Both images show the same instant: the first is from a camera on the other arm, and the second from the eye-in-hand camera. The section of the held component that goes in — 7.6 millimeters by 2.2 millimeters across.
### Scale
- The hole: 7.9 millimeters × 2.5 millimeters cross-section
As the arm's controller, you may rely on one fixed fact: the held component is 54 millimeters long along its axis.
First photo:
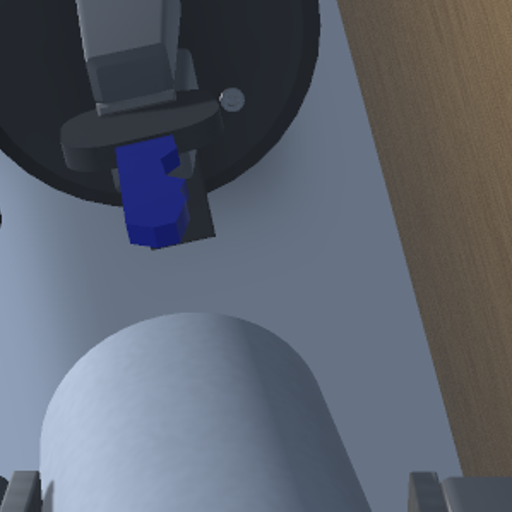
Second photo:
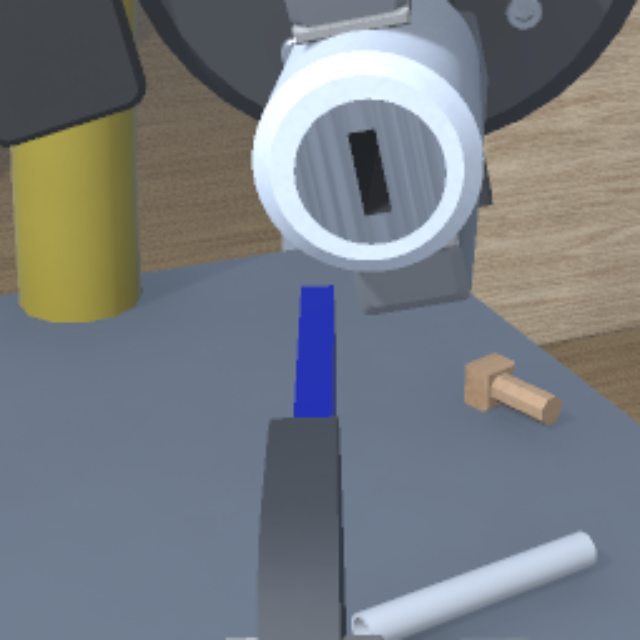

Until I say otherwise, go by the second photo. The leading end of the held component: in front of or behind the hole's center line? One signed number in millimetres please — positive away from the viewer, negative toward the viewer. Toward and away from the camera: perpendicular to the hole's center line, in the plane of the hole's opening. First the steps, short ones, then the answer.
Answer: The second photo: tip at [319, 320], hole at [369, 172]
The first photo: tip at [166, 235], hole at [188, 429]
Let g be the gap along the axis, d the offset away from the second photo's camera, and s the offset to the right in the second photo
s ≈ -1.6 mm
In the second photo it looks 11.1 mm out along the axis: 0.3 g + 0.95 d + 0.02 s = 11.1
In the first photo it looks 18.7 mm out along the axis: 0.57 g + 0.2 d - 0.8 s = 18.7
Solving: g = 29.7 mm, d = 2.3 mm
=> 2.3

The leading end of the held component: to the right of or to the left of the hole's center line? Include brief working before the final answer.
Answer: Tip at [319, 320], hole at [369, 172]
Gap along the axis ≈ 30.1 mm
Pushed straight in, it lands at [348, 191]
Its miss has a component of 17.6 px to the left
Scale that way ≈ 11.2 px/mm
Offset = 17.6 / 11.2 = 1.6 mm
=> left

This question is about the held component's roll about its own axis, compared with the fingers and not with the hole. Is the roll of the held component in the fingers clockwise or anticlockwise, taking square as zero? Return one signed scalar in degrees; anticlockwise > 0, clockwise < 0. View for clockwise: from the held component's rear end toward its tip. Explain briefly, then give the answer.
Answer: Across its tip, its midline runs from [303, 320] to [335, 319]
Square in the fingers, that would run from [303, 320] to [335, 319]
So it's rolled about 0°
=> 0

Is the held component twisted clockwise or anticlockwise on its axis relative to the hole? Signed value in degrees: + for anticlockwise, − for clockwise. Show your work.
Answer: Across its tip, its midline runs from [303, 320] to [335, 319]
Matched to the hole, that would run from [304, 323] to [334, 317]
So it's rolled about 10° clockwise
=> -10

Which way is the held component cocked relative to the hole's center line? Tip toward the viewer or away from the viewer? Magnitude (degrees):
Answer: away, 1 degree

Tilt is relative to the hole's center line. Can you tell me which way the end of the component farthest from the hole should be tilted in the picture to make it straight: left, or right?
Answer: Left

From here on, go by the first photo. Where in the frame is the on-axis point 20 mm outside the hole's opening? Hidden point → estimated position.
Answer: [163, 304]

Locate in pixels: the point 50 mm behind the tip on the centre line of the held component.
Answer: [138, 116]

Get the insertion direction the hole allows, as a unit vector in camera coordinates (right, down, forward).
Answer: [0.16, 0.32, -0.93]

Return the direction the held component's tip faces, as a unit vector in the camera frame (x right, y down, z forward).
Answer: [0.15, 0.25, -0.96]

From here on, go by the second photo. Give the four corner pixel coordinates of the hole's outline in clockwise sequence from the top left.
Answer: [347, 133], [375, 128], [392, 211], [364, 216]

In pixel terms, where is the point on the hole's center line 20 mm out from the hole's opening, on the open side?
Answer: [355, 249]

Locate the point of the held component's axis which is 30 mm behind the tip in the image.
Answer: [313, 535]

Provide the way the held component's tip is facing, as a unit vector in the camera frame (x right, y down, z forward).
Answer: [0.00, -0.28, 0.96]

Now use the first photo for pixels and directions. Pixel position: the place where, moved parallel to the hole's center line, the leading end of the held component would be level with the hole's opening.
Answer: [206, 401]

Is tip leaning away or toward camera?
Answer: toward
